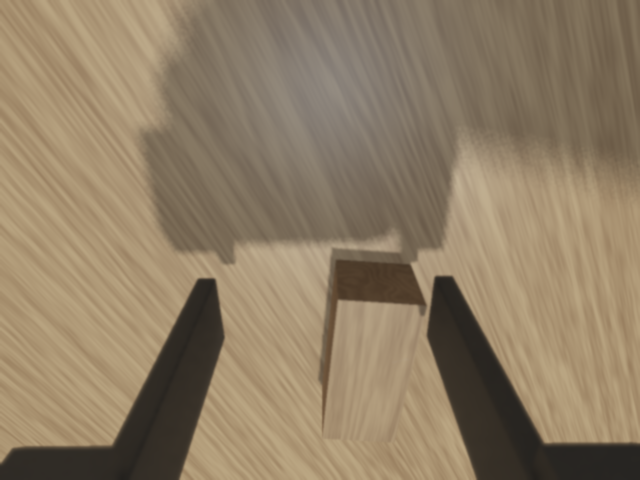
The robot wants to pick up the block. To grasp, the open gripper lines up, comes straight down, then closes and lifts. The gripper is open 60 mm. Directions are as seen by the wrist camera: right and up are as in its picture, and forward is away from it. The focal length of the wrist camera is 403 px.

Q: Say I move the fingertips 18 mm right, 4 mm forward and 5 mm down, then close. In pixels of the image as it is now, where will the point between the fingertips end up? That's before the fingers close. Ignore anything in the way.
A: [384, 322]

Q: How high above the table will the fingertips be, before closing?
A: 32 mm

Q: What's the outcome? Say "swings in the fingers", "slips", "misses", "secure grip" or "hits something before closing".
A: misses

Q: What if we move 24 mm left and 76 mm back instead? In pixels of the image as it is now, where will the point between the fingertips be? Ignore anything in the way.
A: [100, 429]

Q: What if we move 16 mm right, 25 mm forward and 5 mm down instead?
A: [370, 308]

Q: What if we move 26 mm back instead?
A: [326, 325]

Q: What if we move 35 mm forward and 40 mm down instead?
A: [323, 397]

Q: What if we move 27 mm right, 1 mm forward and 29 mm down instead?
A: [416, 403]

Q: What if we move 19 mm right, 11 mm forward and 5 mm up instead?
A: [384, 283]

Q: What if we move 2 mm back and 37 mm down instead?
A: [325, 438]

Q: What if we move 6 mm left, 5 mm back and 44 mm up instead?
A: [302, 151]
